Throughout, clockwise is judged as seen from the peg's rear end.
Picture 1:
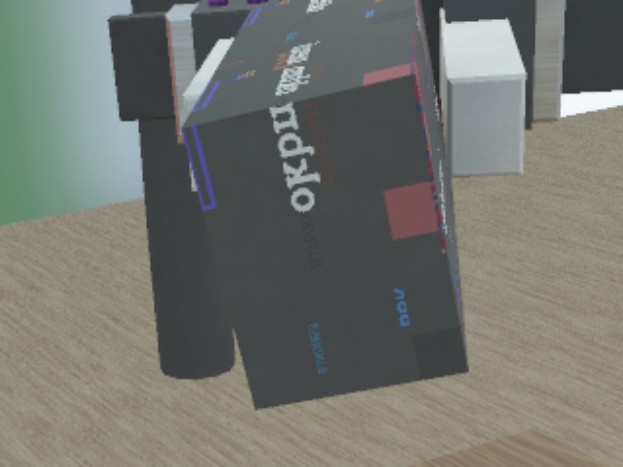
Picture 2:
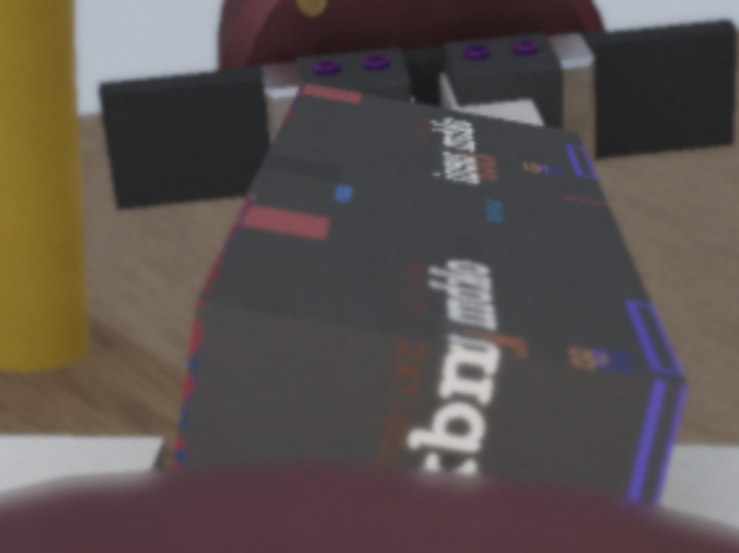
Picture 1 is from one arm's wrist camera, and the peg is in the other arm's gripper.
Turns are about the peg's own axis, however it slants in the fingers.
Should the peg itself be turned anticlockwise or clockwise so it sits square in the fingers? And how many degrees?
Anticlockwise, 9 deg

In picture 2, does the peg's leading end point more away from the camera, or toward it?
Away

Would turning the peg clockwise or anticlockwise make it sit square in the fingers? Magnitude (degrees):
Anticlockwise, 9 deg
